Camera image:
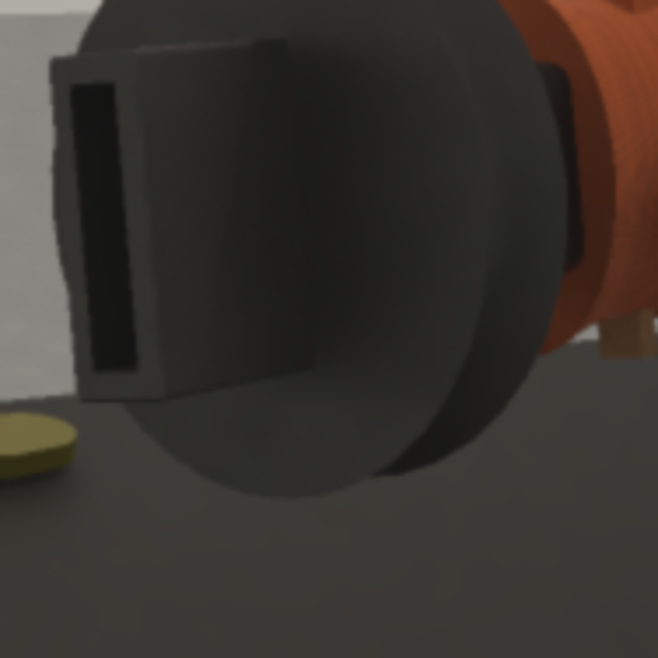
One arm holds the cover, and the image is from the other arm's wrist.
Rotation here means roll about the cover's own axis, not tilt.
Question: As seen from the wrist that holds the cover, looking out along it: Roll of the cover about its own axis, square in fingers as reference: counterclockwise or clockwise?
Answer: clockwise

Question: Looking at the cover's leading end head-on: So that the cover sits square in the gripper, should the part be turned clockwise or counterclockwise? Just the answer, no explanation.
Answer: clockwise
